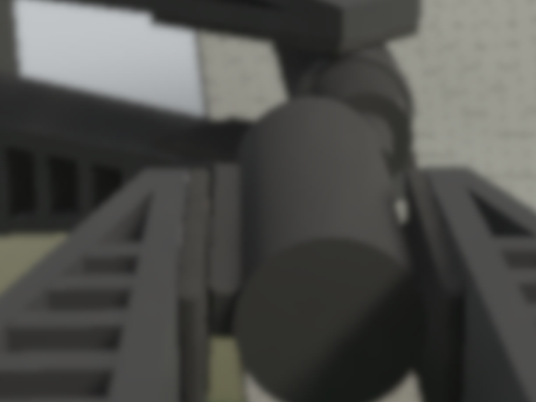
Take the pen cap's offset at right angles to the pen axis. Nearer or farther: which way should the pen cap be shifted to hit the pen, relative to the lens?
Farther
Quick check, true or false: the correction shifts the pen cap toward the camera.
False
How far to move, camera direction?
2 mm away from the camera.
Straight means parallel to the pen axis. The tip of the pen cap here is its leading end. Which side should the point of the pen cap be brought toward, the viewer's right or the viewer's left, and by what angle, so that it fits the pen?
The viewer's left, 2.3°
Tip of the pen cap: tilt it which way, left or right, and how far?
2.3° to the left
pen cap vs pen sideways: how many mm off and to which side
7 mm, left
